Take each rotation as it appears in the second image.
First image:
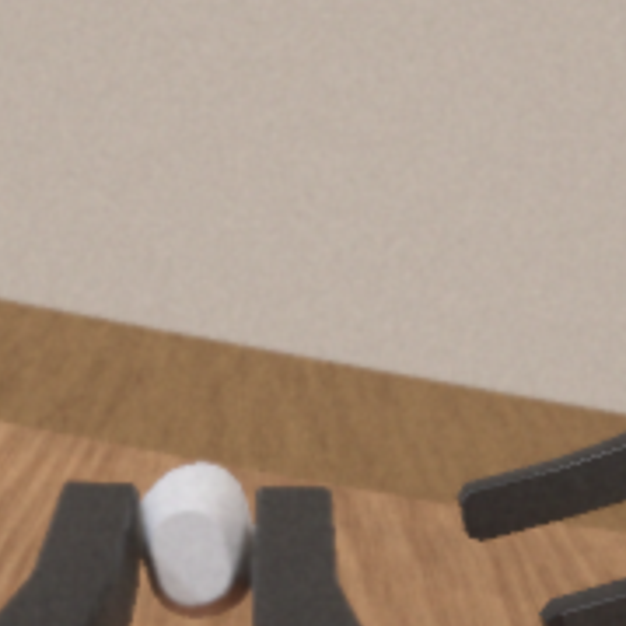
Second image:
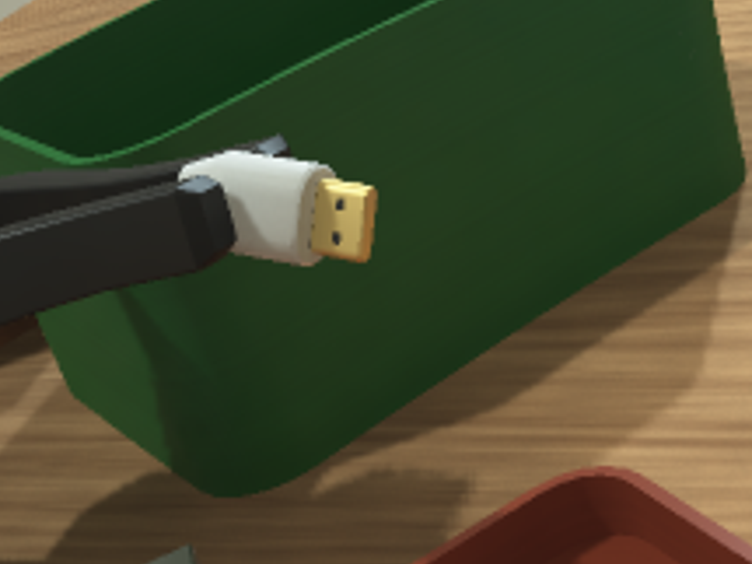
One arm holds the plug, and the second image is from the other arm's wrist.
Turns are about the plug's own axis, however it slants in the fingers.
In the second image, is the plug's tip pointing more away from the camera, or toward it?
Toward

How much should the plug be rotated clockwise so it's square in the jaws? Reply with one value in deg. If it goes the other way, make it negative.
-15.8

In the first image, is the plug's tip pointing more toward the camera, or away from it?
Away
